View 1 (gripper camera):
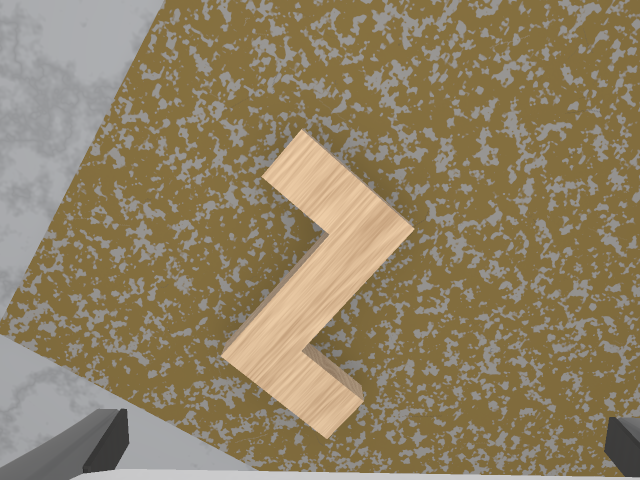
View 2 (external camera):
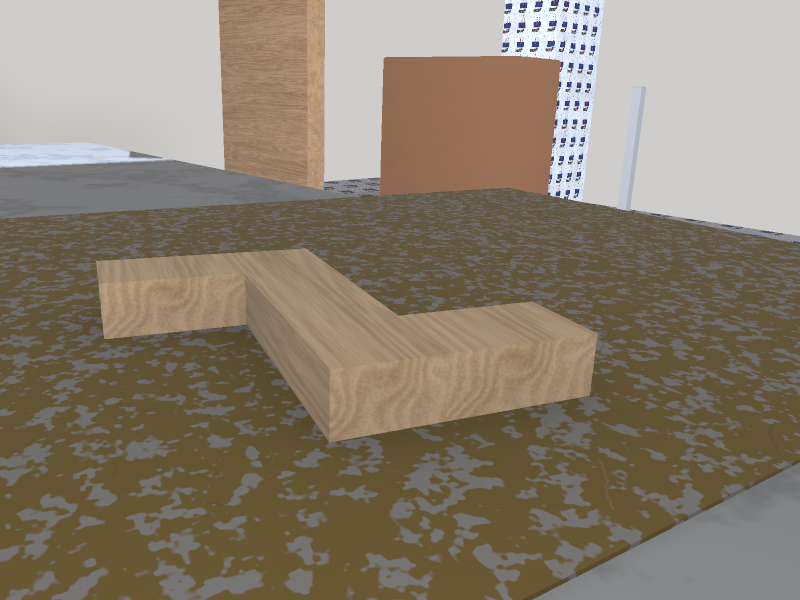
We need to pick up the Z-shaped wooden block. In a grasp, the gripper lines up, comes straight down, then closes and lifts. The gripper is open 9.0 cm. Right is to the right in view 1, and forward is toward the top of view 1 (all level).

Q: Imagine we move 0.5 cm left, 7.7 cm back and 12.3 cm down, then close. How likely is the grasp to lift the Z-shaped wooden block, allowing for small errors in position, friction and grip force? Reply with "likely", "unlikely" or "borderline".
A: unlikely
